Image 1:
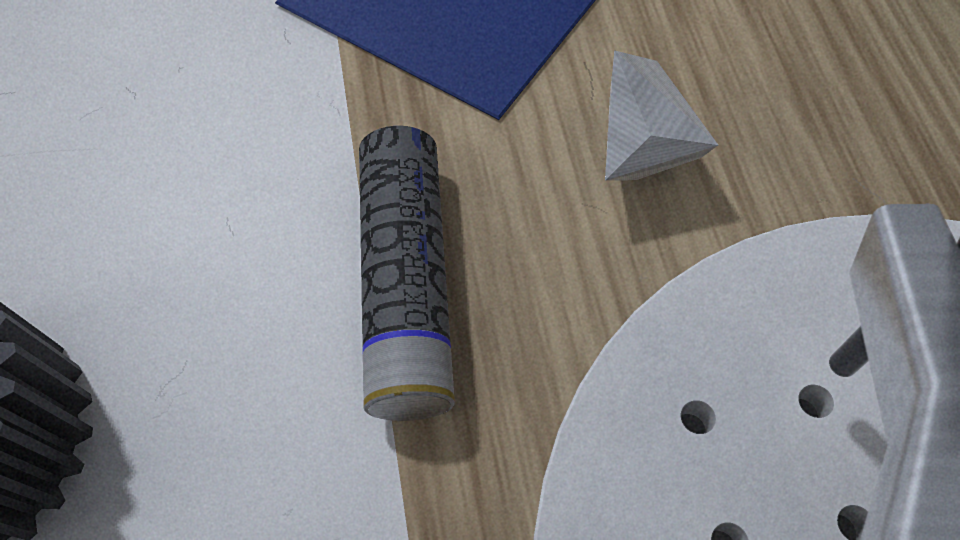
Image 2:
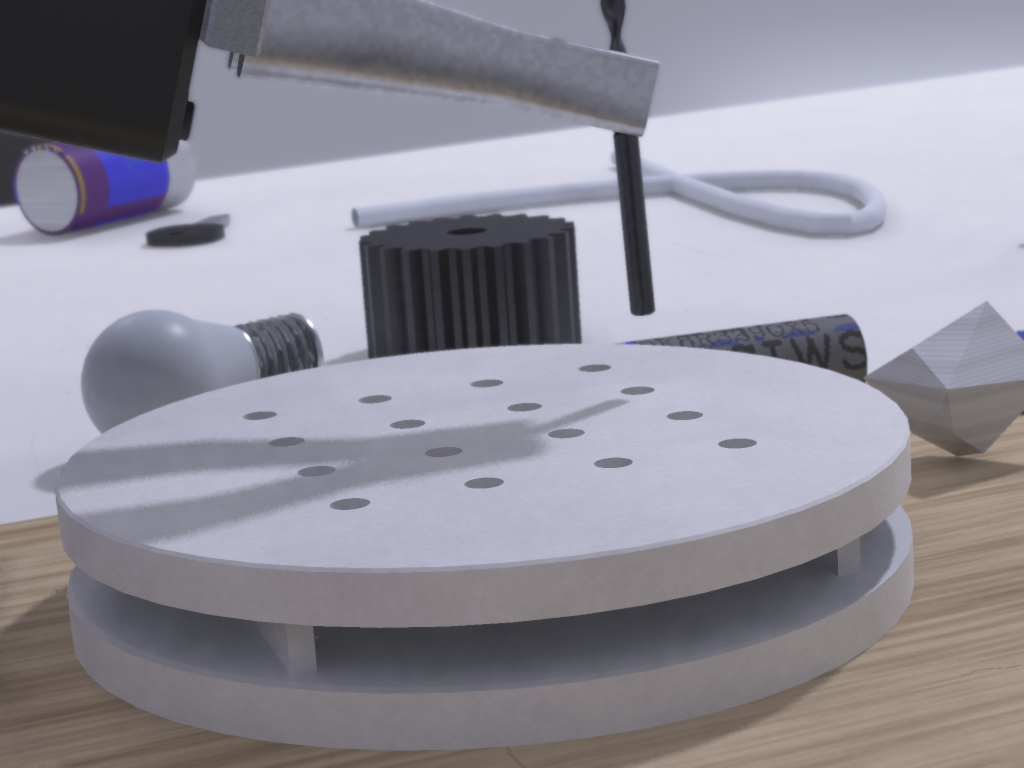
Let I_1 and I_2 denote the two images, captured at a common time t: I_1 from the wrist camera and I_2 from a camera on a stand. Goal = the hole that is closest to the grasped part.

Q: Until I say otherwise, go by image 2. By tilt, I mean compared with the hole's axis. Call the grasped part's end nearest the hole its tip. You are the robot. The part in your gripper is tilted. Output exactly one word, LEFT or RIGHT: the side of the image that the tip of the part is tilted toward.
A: RIGHT
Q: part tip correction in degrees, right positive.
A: -2.4
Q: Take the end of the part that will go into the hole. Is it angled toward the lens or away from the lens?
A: Toward the lens
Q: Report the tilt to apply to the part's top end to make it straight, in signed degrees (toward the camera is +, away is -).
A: +1.7°
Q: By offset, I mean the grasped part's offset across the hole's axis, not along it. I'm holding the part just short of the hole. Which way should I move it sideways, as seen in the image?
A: Left.
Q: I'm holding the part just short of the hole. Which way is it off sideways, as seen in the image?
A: Right.
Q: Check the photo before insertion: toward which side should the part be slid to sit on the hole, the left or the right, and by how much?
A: The left, 1 mm
